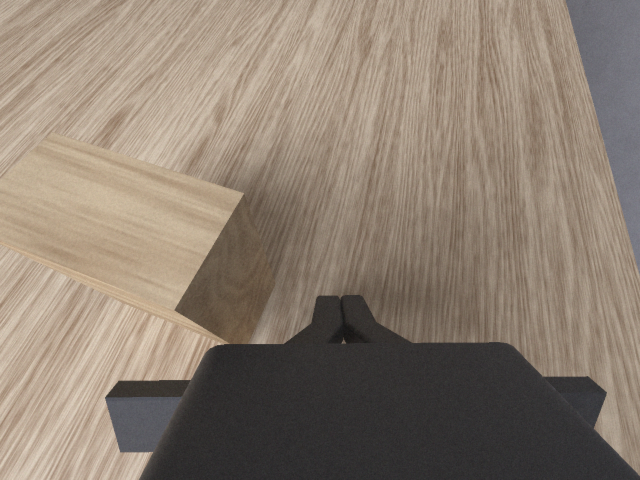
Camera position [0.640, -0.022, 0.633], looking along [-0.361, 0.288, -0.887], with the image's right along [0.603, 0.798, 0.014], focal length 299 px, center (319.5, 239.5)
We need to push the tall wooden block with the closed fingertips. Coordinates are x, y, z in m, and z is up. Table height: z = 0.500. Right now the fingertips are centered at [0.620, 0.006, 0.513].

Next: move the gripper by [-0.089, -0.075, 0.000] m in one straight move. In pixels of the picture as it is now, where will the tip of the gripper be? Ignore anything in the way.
[81, 246]

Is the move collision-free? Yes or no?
No

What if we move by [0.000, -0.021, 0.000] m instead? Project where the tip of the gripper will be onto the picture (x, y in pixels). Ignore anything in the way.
[298, 336]

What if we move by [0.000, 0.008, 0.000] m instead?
[354, 294]

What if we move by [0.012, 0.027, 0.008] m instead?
[412, 283]

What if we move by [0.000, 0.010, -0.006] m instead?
[356, 295]
